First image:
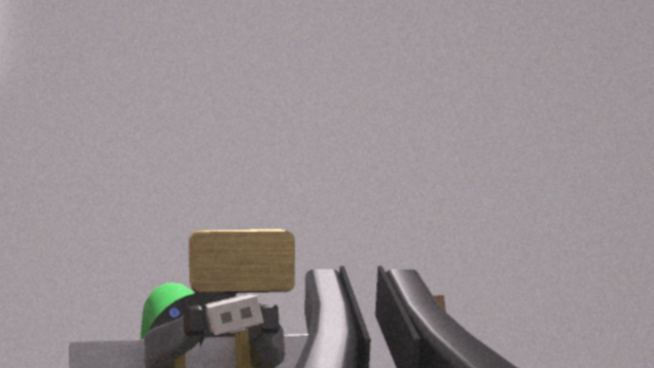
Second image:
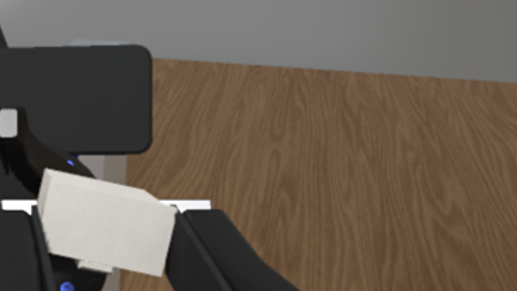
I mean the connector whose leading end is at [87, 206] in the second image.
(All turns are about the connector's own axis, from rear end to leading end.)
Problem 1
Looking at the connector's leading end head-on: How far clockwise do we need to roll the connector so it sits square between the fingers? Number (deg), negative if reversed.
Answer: +12
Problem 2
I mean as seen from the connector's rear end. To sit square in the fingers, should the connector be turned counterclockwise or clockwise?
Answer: counterclockwise
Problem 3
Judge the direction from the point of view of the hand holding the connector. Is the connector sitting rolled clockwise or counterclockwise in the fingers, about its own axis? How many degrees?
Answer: 12° clockwise
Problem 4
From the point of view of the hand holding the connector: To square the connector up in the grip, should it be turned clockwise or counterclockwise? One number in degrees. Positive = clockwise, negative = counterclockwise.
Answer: -12
